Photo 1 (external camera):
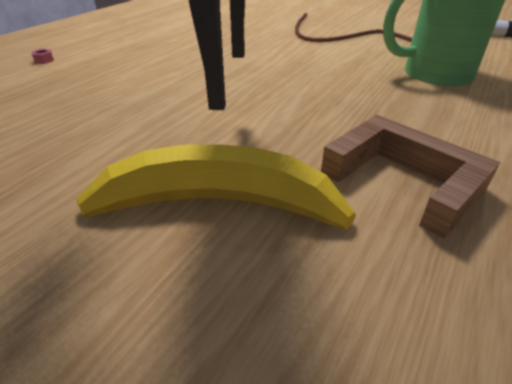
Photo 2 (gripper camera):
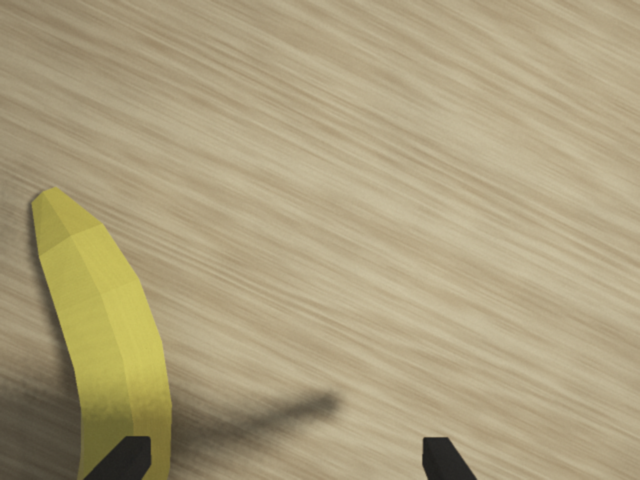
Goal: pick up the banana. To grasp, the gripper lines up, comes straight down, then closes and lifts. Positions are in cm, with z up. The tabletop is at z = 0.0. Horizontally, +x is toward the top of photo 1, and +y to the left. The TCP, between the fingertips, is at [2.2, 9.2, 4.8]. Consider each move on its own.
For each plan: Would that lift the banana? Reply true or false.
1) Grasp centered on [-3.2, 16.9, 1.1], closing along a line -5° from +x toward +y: false
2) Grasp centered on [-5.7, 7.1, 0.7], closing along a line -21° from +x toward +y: true
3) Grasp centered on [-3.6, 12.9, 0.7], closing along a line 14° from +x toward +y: true
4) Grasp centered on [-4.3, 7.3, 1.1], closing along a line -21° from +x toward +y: true
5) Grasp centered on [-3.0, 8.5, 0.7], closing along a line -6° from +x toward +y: true
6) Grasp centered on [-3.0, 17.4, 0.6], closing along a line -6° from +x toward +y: false
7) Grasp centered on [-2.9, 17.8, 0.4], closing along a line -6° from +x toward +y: false
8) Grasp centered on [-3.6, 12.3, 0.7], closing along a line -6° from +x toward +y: true
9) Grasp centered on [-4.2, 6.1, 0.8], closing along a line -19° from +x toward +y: true
